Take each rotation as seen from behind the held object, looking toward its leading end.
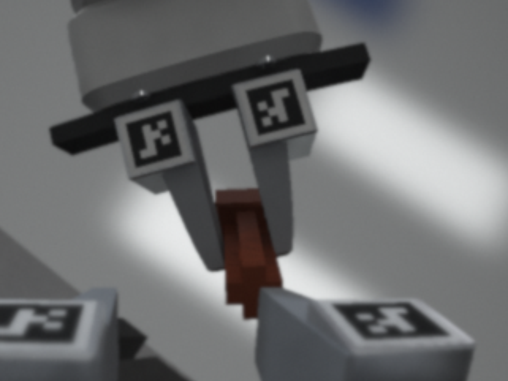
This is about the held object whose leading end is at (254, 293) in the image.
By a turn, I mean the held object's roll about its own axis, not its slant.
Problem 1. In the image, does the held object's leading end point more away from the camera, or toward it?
Toward

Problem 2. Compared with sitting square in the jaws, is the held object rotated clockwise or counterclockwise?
Counterclockwise

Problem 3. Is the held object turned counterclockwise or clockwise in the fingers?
Counterclockwise
